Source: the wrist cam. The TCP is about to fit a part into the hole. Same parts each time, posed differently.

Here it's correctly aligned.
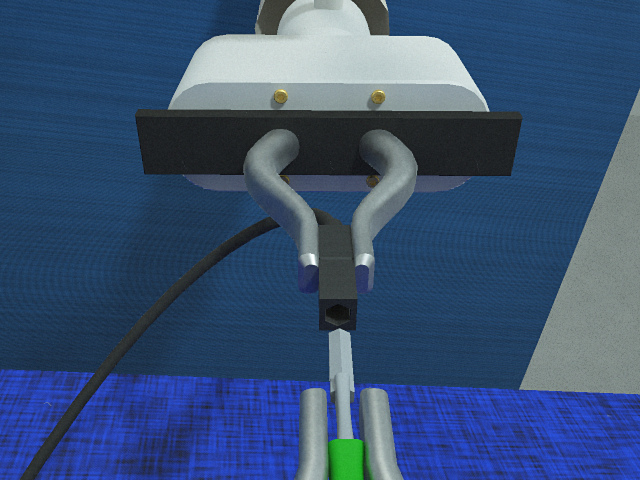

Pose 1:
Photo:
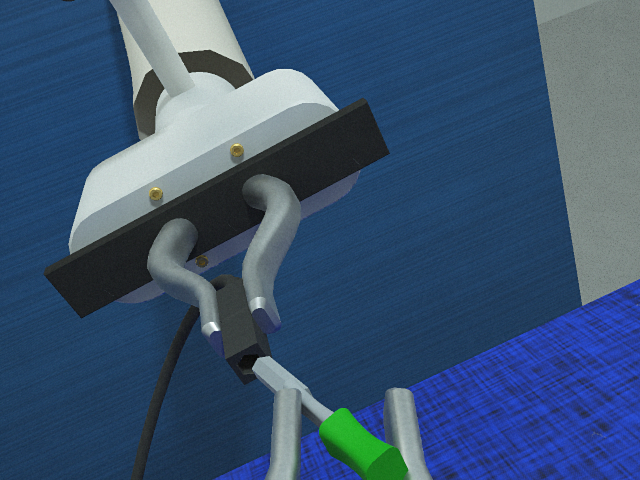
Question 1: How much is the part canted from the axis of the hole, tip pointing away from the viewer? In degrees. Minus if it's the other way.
8.8
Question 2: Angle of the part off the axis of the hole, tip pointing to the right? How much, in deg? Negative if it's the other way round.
-20.2
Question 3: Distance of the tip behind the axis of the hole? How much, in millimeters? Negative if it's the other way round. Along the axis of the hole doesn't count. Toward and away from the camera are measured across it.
-8
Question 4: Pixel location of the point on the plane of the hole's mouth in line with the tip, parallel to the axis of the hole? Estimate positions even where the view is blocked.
(255, 335)

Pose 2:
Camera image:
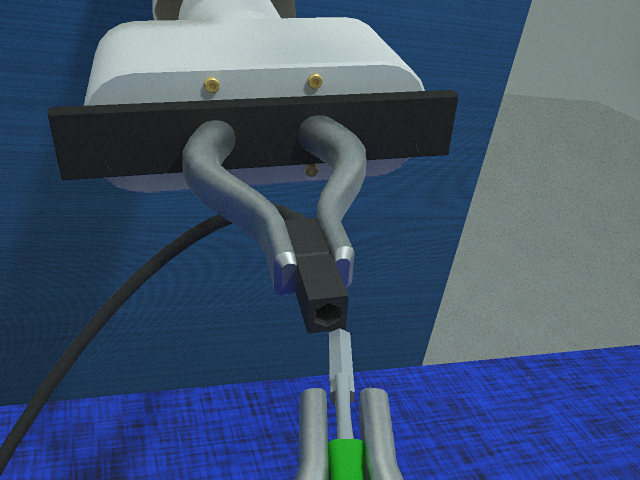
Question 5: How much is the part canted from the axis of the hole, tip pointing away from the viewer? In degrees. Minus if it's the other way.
4.2
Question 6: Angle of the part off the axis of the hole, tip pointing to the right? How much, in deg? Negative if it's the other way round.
11.1
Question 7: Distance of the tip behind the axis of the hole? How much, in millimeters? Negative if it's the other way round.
7
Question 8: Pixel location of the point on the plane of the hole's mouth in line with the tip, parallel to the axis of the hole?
(338, 335)

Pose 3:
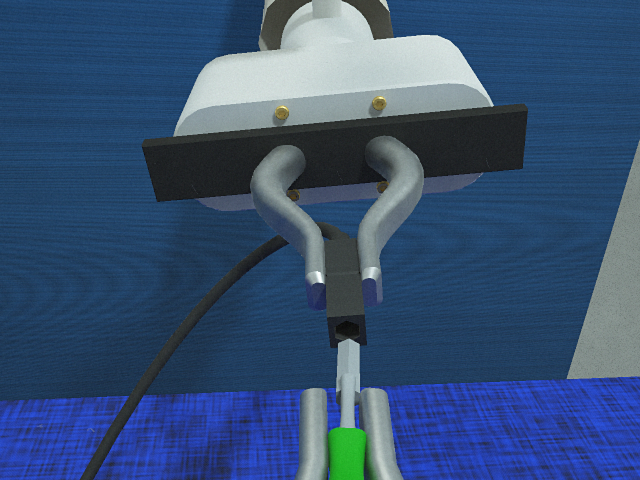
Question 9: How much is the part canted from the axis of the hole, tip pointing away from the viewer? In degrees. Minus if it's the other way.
9.4
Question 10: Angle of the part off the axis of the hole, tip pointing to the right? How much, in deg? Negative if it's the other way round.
2.9
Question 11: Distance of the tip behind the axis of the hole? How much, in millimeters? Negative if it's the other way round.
0
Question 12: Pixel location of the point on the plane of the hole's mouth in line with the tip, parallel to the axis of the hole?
(347, 331)

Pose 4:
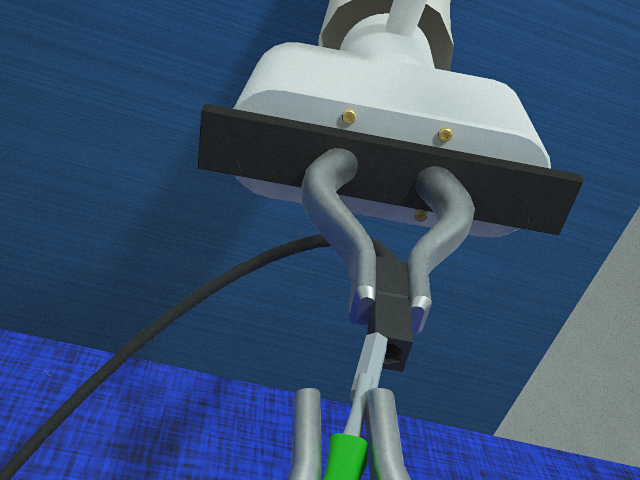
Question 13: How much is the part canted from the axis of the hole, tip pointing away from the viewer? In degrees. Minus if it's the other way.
1.9
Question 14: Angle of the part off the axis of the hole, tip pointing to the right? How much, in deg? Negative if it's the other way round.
9.1
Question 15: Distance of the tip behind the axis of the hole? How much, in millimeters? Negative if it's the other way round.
-6
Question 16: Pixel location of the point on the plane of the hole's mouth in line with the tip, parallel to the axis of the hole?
(376, 334)

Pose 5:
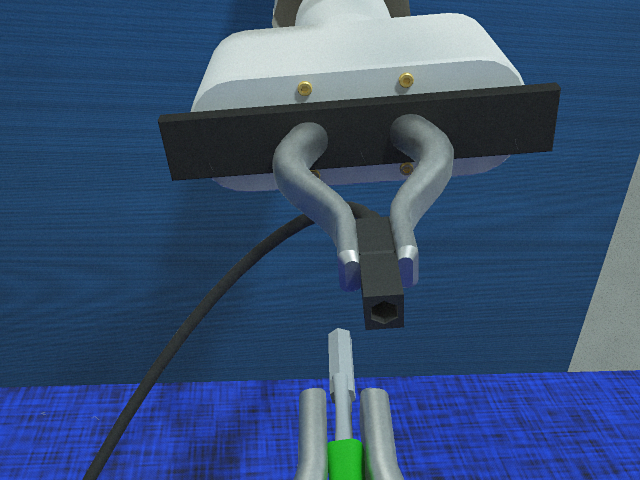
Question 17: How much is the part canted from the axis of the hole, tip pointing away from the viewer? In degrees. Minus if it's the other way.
0.0
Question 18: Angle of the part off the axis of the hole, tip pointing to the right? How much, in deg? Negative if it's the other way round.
0.3
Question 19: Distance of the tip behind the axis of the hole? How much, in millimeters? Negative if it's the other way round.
4
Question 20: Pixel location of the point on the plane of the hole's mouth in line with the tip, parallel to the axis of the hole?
(339, 331)

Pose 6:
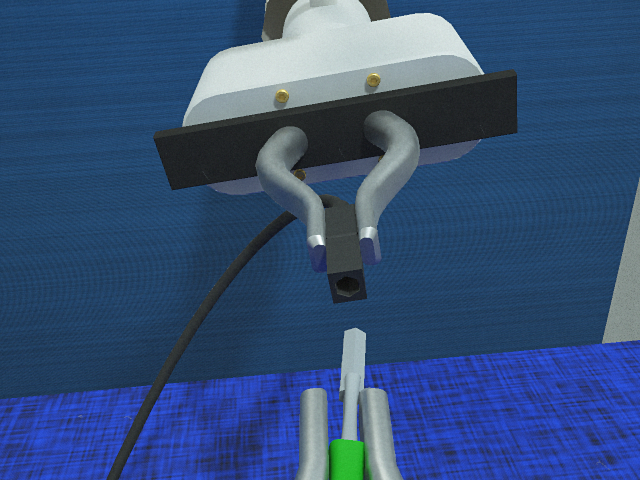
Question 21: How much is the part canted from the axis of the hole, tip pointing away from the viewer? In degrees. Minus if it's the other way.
-0.5
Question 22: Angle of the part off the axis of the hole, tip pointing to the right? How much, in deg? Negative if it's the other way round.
5.7
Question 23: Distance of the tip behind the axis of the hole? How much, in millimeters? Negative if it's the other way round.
-2
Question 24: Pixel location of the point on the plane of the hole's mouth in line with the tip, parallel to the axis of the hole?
(350, 281)
